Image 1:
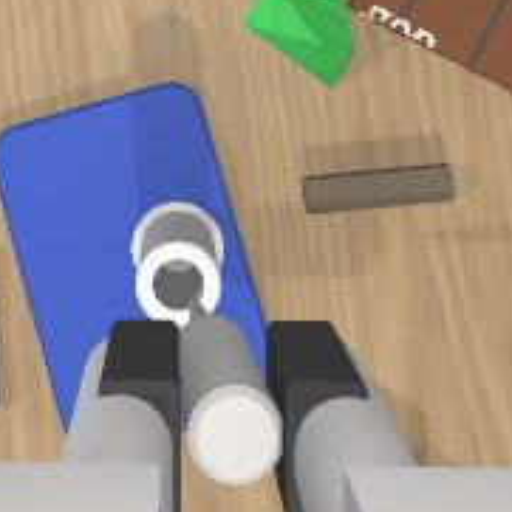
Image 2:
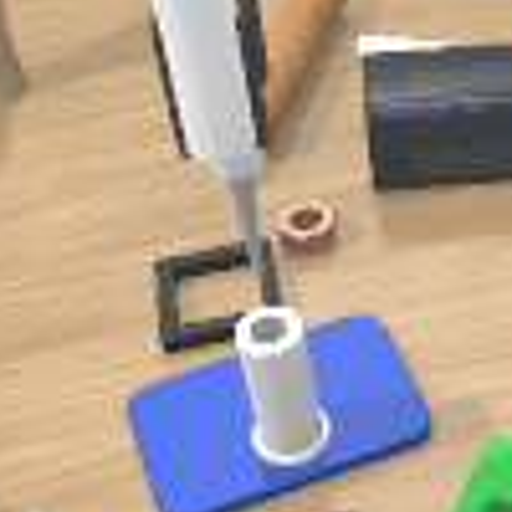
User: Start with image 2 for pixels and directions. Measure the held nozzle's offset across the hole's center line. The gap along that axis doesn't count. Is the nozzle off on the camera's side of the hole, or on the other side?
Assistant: the camera's side
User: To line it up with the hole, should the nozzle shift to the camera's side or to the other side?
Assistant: the other side
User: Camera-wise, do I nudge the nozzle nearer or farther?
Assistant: farther
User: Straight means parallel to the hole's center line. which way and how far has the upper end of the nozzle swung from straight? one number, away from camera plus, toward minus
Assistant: -3°
